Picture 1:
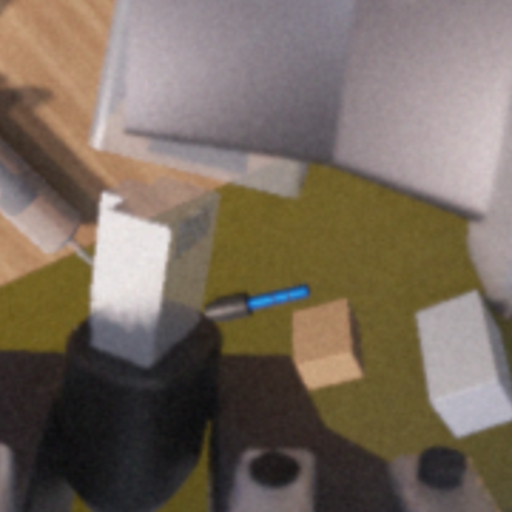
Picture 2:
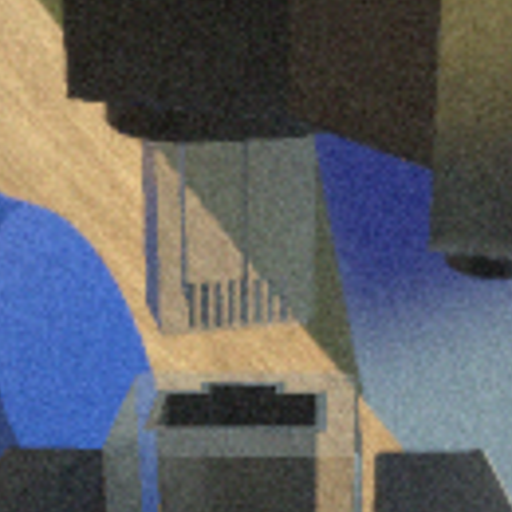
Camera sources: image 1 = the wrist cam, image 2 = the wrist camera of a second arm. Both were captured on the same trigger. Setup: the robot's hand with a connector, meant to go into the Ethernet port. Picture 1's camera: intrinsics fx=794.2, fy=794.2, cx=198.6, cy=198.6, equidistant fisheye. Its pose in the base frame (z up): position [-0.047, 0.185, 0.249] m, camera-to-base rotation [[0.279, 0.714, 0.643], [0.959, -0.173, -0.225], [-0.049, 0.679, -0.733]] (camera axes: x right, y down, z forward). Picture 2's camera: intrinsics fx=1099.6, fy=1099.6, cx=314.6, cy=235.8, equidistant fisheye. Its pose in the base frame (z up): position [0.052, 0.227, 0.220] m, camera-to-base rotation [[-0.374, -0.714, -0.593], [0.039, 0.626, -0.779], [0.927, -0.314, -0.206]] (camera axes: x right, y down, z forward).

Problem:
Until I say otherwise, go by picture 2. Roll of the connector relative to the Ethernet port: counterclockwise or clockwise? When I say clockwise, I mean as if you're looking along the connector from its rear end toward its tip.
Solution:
Counterclockwise
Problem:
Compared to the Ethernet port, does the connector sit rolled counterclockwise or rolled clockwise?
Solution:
Counterclockwise
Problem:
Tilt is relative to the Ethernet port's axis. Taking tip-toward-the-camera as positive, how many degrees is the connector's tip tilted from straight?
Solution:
-4 degrees
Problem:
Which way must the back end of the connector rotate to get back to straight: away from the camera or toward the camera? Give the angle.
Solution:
Away from the camera, 4°
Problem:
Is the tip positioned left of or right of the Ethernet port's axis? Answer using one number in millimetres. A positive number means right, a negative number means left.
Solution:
-0.7
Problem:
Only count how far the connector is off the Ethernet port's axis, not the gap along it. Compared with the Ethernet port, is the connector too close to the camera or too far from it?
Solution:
Too far
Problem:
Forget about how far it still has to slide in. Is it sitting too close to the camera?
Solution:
No
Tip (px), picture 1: (165, 199)
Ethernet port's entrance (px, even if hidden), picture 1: (204, 139)
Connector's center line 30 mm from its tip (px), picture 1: (132, 446)
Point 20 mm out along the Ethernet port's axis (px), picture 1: (160, 324)
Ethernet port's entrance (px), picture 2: (238, 410)
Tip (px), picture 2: (227, 315)
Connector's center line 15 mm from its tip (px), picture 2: (226, 123)
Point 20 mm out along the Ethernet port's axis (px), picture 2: (234, 150)
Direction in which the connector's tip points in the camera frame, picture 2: [-0.01, 0.96, 0.29]
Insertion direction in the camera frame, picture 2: [0.00, 0.98, 0.21]
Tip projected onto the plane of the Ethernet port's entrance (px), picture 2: (229, 400)
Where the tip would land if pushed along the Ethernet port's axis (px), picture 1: (181, 131)
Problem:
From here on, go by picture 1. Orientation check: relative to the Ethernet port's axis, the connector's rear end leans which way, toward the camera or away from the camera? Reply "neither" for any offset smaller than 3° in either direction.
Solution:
neither
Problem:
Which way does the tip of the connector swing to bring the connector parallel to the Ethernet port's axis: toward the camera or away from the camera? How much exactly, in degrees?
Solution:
Toward, 1°
